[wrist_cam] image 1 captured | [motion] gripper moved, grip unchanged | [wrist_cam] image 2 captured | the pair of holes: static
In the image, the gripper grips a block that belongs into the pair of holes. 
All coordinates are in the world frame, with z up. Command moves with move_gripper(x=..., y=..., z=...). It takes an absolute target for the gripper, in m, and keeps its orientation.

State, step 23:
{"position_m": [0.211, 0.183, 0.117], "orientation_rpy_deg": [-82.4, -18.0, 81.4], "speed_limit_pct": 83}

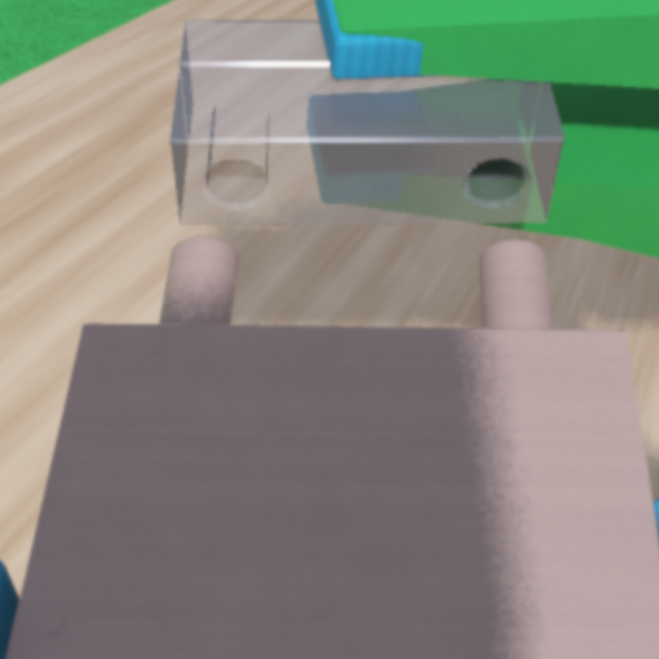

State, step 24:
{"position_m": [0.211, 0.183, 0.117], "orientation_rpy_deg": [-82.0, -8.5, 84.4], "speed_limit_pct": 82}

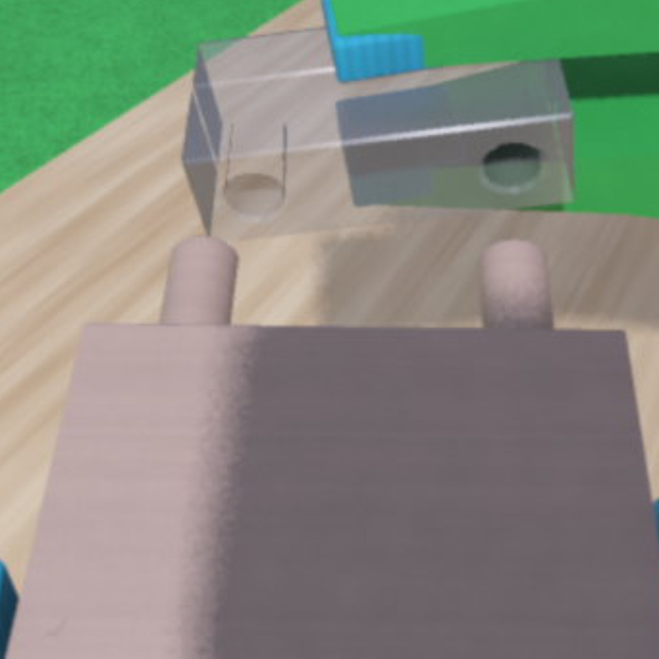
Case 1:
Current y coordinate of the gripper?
0.183
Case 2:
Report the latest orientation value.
[-82.0, -8.5, 84.4]
